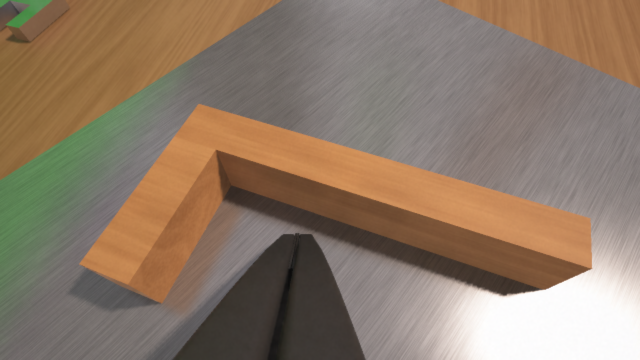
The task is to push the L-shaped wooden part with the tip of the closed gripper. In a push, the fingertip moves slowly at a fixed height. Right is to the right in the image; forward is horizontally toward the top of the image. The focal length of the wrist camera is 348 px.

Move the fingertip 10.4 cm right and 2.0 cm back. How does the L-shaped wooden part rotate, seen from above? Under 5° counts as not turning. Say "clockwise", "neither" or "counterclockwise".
neither

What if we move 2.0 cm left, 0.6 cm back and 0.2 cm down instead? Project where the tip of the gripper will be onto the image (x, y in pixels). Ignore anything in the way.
[248, 261]

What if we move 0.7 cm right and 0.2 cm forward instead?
[314, 239]
